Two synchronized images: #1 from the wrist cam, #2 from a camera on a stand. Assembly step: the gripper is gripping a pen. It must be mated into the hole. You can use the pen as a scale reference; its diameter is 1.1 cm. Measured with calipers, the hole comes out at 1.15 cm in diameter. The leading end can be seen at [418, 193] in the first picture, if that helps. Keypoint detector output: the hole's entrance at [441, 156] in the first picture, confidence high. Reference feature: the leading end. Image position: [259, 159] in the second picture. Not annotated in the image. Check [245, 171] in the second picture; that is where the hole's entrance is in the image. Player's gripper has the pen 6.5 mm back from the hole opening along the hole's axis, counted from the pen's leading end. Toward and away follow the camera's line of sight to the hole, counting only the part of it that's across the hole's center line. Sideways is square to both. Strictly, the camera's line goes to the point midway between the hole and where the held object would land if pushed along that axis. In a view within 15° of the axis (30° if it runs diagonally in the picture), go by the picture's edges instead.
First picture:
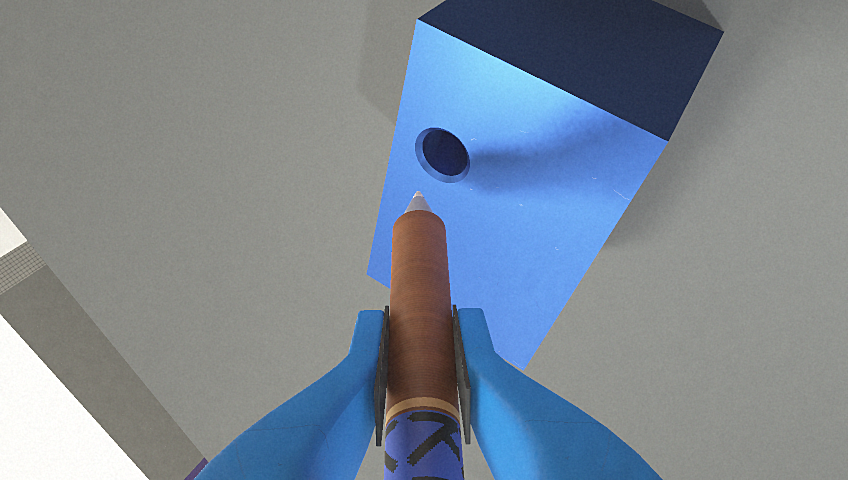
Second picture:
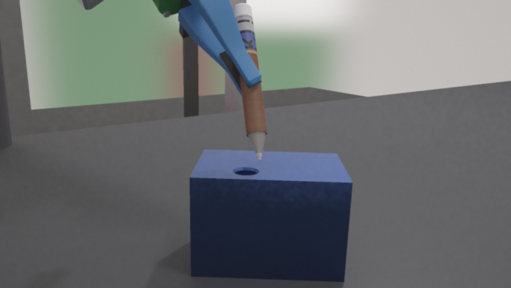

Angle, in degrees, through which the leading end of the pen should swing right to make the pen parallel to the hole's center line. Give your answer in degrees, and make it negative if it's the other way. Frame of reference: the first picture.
24

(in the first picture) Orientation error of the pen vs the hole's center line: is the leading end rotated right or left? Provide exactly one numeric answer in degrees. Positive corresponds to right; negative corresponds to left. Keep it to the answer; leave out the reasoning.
-24

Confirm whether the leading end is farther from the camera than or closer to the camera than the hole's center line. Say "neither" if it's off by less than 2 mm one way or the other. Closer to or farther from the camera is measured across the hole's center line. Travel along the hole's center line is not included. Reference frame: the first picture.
farther

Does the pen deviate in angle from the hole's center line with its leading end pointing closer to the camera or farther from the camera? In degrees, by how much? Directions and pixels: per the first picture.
21° farther

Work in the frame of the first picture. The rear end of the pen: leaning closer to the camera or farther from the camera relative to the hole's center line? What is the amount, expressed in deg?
21° closer
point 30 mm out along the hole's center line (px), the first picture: [365, 232]
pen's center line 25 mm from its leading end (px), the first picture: [419, 268]
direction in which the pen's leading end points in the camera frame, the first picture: [-0.02, -0.64, 0.77]
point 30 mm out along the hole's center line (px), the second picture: [246, 114]
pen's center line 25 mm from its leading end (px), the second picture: [254, 114]
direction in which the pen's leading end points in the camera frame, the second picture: [0.11, 0.96, -0.26]
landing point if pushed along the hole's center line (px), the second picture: [259, 172]
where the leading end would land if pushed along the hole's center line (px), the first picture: [432, 178]

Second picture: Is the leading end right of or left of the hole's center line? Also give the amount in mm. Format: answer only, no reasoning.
7 mm right

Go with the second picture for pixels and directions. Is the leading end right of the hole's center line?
yes

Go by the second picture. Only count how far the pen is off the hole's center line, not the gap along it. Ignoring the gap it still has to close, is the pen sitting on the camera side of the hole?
Yes

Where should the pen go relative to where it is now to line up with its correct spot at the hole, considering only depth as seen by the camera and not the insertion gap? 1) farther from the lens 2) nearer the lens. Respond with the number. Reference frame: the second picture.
1
